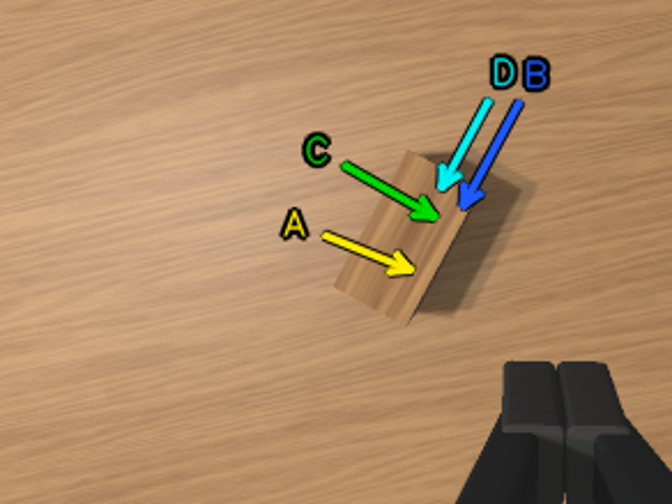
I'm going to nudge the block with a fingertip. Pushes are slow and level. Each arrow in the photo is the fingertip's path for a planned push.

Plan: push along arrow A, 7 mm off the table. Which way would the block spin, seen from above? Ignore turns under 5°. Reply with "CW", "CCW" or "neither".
CCW
